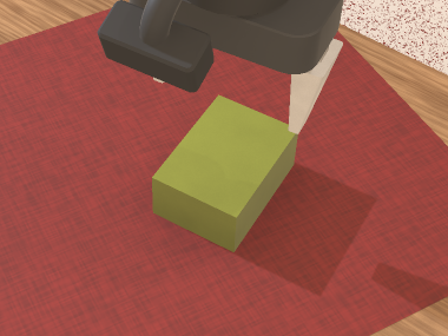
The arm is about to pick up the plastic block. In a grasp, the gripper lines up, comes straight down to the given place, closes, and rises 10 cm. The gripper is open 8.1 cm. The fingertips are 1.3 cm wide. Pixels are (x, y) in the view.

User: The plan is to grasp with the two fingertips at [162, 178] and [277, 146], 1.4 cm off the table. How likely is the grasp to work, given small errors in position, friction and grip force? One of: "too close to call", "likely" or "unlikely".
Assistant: unlikely
